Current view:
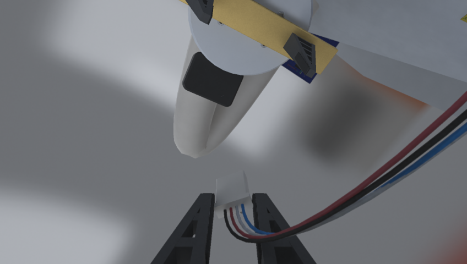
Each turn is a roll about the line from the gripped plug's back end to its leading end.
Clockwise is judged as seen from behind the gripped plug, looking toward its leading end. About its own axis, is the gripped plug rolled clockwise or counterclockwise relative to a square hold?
counterclockwise

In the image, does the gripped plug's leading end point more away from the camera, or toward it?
away

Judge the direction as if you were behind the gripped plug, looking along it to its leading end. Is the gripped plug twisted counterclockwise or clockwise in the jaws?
counterclockwise

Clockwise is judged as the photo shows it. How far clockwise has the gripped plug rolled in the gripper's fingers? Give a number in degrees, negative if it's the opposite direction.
-20
